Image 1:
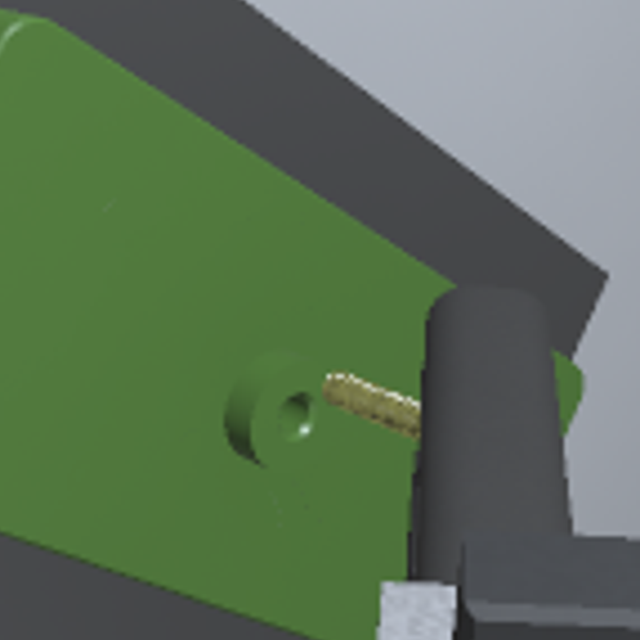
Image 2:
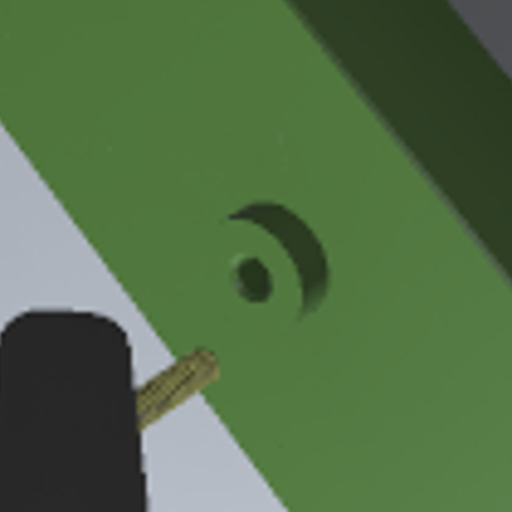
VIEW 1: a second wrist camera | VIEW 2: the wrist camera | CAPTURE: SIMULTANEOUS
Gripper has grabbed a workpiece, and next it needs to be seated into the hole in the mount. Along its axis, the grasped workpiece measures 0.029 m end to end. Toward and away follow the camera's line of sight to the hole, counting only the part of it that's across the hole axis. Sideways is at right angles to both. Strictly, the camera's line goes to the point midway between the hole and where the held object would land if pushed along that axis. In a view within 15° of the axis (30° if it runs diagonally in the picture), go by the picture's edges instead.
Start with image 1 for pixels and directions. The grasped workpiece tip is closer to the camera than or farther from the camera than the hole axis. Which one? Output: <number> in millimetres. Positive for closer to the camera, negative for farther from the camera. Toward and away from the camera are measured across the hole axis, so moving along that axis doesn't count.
+4.3
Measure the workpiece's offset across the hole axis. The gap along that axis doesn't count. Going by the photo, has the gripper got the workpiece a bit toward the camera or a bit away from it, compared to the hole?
A bit toward the camera, 4.3 mm.
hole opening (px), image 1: [297, 416]
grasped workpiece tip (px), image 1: [334, 387]
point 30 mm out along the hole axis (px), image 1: [474, 493]
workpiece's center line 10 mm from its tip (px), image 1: [393, 410]
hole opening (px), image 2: [250, 278]
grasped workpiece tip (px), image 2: [206, 363]
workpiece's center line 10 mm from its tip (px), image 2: [144, 405]
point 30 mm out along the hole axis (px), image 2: [58, 402]
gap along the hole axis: 8.3 mm
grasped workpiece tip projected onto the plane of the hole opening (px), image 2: [254, 330]
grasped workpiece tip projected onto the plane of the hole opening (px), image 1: [289, 368]
